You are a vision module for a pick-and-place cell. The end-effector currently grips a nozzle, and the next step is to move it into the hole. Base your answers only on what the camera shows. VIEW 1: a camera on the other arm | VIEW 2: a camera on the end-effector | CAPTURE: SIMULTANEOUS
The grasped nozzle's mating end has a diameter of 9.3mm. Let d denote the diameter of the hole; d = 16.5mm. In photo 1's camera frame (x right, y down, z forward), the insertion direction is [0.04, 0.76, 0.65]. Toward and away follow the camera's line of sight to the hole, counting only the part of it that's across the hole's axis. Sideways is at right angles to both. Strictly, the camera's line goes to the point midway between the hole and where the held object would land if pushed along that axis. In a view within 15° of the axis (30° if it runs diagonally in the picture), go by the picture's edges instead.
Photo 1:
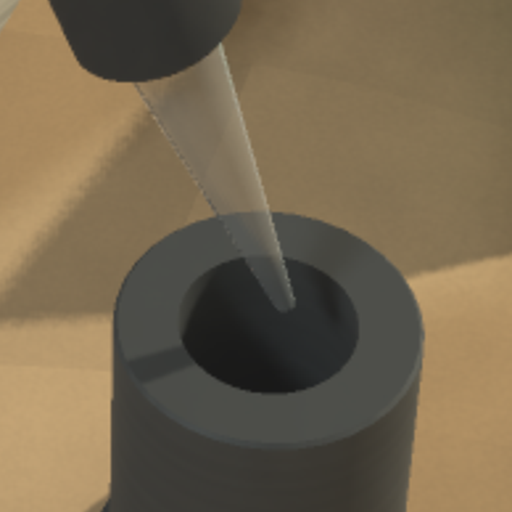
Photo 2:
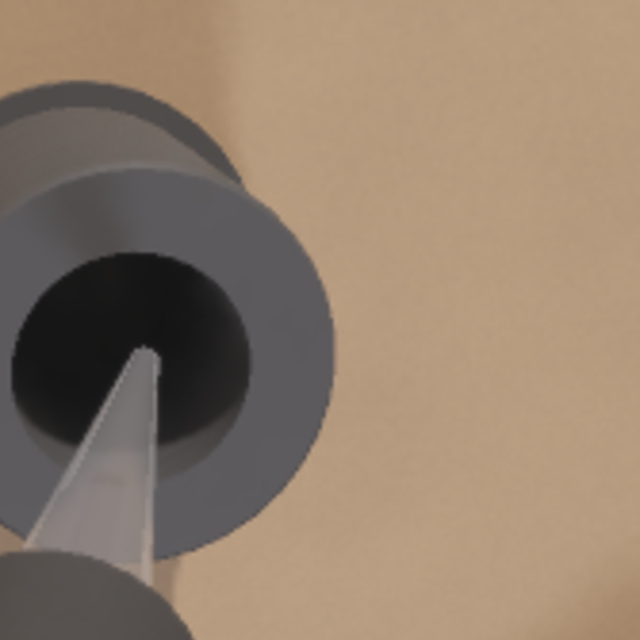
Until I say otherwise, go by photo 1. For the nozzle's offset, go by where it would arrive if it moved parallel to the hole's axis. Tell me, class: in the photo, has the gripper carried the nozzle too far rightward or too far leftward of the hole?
It has carried it too far rightward.
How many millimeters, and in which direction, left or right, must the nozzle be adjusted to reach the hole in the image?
1.4 mm, left
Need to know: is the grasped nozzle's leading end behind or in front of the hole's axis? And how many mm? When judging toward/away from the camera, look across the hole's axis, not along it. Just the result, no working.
0.5 mm behind
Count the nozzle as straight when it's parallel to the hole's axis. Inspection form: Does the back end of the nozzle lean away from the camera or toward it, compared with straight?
The back end leans 2° away from the camera.
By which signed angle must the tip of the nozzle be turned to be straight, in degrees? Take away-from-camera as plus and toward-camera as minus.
+2°
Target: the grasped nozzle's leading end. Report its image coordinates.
(284, 304)
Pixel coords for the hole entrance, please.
(268, 323)
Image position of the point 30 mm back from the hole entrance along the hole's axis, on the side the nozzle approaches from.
(282, 90)
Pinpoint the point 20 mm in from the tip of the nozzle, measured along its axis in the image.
(215, 149)
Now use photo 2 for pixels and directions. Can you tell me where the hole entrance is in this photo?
(130, 371)
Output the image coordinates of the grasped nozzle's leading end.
(144, 360)
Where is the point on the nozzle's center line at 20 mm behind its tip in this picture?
(100, 514)
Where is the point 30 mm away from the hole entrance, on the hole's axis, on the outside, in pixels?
(206, 504)
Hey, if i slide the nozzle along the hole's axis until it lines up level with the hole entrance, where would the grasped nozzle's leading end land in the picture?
(140, 352)
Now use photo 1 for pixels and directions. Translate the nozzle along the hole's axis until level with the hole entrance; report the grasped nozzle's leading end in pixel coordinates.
(283, 320)
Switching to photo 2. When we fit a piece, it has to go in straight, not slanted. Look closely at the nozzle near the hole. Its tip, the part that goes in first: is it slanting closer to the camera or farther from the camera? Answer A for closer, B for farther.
A
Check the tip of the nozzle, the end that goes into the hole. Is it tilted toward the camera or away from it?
Toward the camera
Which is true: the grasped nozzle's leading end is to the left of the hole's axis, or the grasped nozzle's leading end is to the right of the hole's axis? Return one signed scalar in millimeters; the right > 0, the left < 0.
1.2
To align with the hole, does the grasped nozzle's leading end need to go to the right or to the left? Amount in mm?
1.2 mm left
